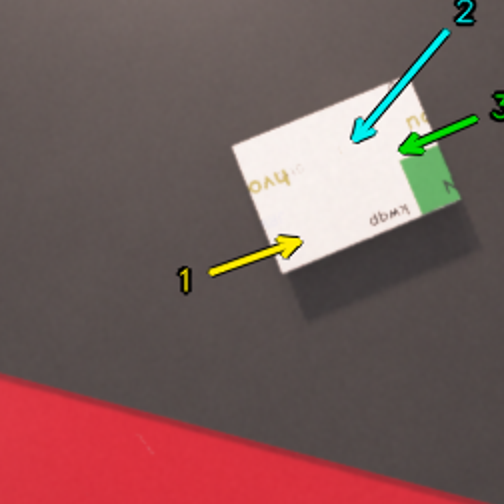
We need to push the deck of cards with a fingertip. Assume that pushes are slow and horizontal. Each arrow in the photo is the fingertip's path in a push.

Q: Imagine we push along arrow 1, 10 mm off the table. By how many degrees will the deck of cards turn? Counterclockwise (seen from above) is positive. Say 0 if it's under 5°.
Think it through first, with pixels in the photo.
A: The push goes from (212, 272) to (297, 241).
In the photo, it goes mostly right.
The center of mass is at (346, 174).
The push's line passes below the center of mass.
Pushing right, below the center of mass, turns it counterclockwise.
Answer: 11
